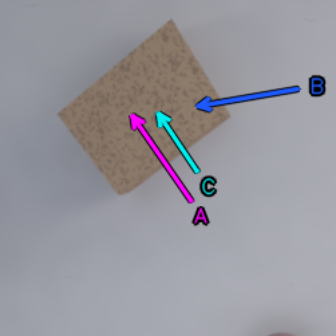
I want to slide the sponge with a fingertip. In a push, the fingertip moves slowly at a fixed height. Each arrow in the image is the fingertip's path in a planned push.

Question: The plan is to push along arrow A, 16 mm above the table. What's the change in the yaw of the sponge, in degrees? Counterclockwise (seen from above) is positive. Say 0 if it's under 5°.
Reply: -28

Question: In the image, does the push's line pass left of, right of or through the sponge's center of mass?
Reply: Left of it

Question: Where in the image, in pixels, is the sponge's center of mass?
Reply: (147, 115)

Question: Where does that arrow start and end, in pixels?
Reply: From (191, 200) to (132, 116)
